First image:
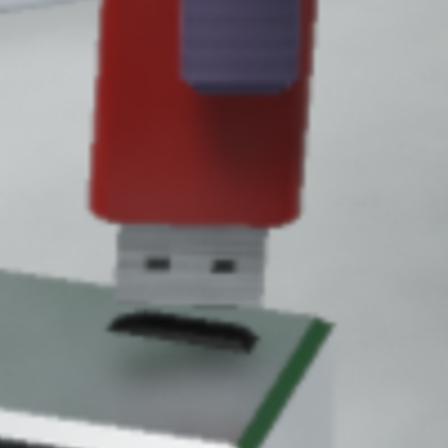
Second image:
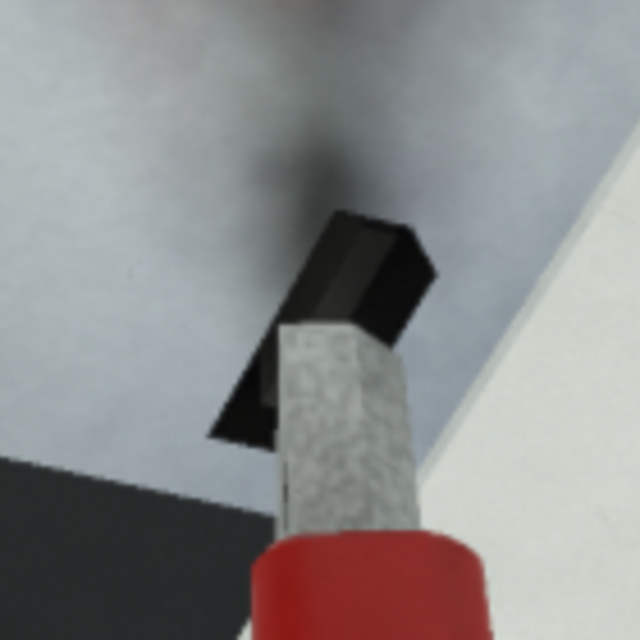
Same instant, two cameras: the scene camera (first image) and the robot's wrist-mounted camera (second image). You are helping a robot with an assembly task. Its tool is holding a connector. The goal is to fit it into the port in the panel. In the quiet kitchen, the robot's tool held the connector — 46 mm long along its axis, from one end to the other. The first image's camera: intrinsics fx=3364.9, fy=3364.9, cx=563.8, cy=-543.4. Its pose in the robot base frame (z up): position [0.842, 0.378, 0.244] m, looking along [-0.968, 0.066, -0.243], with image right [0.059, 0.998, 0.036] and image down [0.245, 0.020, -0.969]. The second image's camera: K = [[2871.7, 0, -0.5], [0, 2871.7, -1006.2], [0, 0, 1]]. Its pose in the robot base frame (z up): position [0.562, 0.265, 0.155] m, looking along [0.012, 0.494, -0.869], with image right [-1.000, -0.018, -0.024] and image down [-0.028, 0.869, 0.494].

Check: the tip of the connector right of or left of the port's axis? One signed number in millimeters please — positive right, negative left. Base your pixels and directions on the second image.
0.0

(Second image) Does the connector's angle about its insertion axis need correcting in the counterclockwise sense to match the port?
No.

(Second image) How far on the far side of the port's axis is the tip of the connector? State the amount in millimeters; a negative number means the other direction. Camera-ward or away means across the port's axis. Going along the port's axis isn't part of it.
0.2

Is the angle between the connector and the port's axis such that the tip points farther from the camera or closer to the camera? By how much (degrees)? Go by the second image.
closer, 3 deg

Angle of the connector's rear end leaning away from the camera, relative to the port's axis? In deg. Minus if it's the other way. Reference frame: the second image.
3
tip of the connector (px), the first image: (187, 295)
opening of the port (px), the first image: (185, 329)
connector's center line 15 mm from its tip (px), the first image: (198, 149)
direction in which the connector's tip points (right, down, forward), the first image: [-0.09, 0.97, 0.22]
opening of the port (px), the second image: (329, 340)
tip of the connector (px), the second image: (337, 429)
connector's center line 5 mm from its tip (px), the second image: (349, 563)
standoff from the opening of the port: 3.6 mm
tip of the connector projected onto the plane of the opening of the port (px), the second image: (330, 343)
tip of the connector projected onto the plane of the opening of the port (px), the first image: (187, 329)

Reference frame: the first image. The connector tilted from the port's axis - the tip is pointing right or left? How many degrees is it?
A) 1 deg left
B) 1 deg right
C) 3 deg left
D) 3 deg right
C

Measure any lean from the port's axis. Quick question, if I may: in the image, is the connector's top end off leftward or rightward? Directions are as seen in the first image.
It is off 3° rightward.
